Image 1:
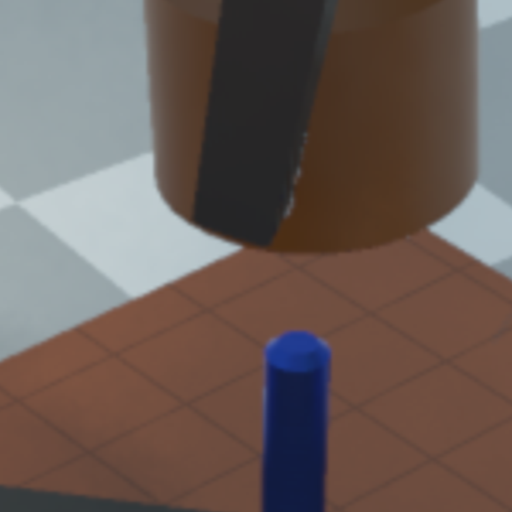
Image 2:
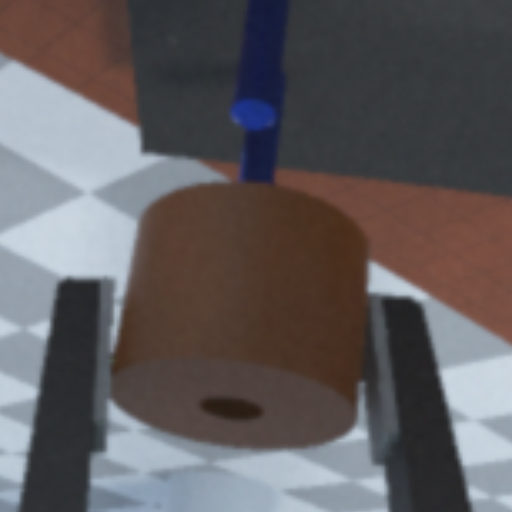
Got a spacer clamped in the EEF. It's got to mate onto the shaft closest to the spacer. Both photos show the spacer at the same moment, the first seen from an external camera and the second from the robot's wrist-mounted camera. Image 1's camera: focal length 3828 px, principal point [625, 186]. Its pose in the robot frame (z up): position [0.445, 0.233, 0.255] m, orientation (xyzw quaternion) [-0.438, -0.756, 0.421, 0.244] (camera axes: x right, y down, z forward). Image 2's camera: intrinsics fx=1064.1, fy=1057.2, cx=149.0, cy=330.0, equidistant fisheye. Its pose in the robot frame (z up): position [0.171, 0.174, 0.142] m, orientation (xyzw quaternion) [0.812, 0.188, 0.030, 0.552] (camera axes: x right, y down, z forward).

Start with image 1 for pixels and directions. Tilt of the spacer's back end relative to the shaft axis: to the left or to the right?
left

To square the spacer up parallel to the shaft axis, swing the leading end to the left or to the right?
left

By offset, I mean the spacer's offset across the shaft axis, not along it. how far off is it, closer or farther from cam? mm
closer, 3 mm

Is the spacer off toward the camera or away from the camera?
toward the camera
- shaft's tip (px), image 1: [298, 342]
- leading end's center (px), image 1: [317, 168]
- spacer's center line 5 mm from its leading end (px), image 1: [315, 119]
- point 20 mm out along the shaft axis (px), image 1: [304, 154]
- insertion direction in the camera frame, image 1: [-0.07, 0.84, 0.53]
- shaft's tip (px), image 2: [252, 120]
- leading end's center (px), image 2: [253, 243]
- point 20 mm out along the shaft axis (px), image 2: [234, 246]
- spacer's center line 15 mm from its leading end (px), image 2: [238, 356]
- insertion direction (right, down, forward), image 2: [0.16, -0.88, 0.45]
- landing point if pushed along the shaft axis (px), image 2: [270, 115]
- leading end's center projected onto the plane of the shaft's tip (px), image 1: [311, 359]

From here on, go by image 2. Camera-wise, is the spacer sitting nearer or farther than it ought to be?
nearer

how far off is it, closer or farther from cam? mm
closer, 2 mm
